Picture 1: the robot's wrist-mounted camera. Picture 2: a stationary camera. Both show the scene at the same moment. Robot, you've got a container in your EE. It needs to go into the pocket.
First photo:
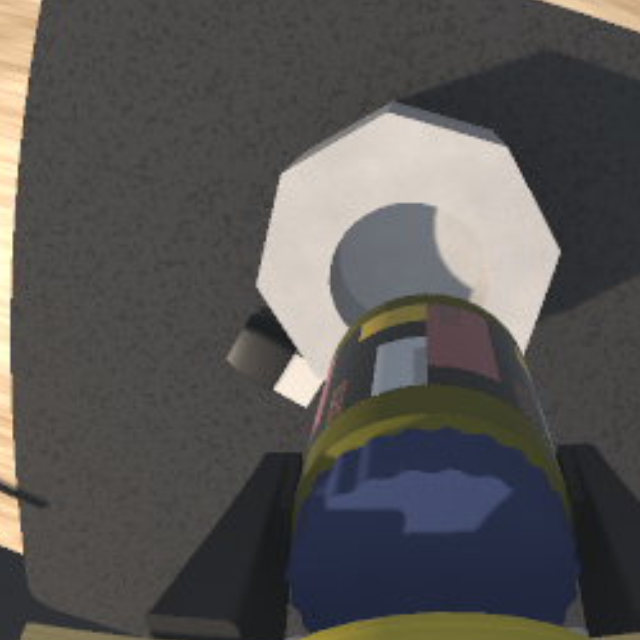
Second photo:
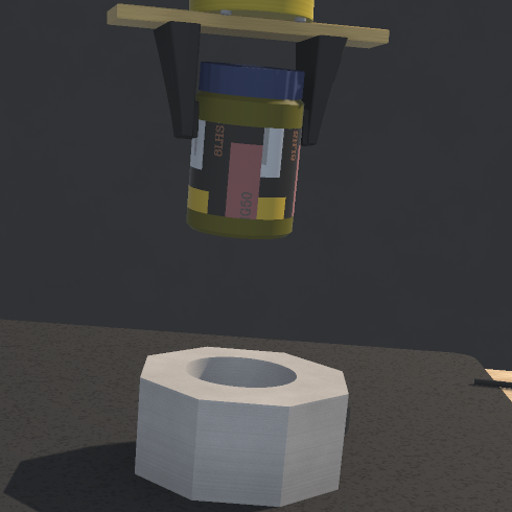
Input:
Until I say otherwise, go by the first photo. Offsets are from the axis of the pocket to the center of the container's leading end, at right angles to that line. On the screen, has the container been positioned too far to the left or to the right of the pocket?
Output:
It has been positioned too far to the right.
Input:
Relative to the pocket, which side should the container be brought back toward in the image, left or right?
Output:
Left
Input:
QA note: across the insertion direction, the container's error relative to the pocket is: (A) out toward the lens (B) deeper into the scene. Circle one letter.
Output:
B
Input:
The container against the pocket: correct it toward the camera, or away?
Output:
toward the camera
